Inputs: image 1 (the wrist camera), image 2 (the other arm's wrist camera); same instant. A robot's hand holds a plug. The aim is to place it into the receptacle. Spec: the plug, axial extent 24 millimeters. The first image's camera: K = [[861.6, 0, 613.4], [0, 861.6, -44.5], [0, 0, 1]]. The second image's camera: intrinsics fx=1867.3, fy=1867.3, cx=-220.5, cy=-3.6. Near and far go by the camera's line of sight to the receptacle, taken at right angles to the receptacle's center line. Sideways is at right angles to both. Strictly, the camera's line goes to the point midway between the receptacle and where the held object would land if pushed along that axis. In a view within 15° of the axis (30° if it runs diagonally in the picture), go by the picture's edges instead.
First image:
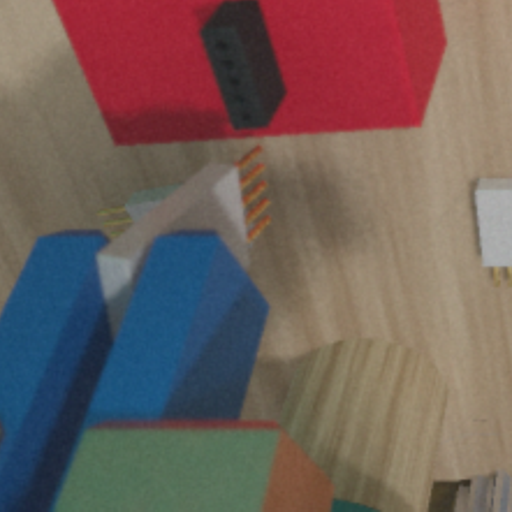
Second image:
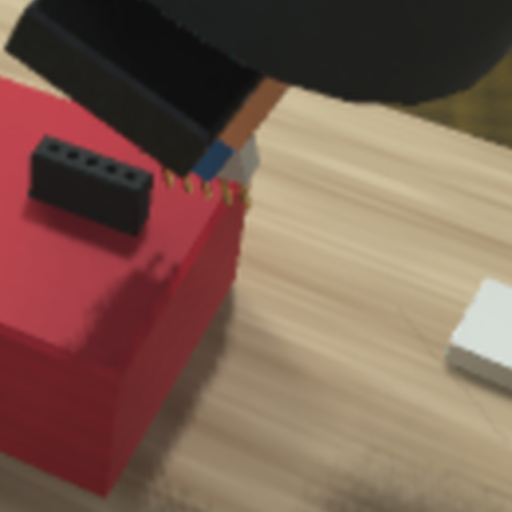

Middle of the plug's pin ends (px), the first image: [263, 184]
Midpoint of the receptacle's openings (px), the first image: [233, 82]
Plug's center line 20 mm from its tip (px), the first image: [151, 288]
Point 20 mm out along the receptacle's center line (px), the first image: [153, 202]
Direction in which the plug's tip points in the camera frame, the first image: [0.21, -0.30, 0.93]
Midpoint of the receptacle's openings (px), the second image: [92, 161]
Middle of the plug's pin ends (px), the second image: [207, 195]
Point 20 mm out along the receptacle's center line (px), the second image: [102, 34]
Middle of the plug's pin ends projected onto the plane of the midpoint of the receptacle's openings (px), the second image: [206, 202]
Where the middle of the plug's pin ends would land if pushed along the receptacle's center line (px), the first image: [266, 178]

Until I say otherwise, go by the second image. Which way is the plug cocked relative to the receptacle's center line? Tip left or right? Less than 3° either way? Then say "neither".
Right

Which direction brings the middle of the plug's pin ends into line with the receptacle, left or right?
Left

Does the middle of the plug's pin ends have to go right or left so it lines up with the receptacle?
Left

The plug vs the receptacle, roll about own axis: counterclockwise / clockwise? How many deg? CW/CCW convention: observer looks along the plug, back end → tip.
Clockwise, 4°

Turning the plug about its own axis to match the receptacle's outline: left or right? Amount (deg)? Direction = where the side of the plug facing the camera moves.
Right, 4°

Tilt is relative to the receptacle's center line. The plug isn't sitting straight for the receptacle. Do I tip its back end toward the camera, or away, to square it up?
Away

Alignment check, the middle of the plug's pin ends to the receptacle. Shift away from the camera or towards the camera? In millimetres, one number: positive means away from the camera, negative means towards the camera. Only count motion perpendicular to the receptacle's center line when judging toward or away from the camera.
4.7

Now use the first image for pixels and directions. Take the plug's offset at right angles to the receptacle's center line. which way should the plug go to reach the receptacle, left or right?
left

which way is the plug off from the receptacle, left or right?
right

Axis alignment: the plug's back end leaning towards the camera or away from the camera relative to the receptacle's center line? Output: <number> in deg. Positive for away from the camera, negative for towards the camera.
-1
